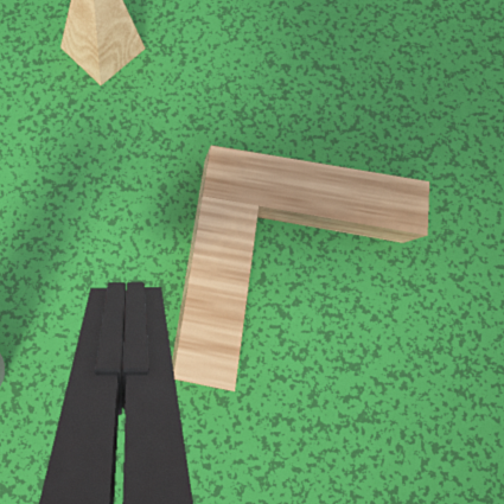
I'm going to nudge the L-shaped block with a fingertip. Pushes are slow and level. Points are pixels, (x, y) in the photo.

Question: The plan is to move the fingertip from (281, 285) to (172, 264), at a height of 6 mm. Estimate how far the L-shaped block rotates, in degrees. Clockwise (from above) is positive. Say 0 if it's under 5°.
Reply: 29
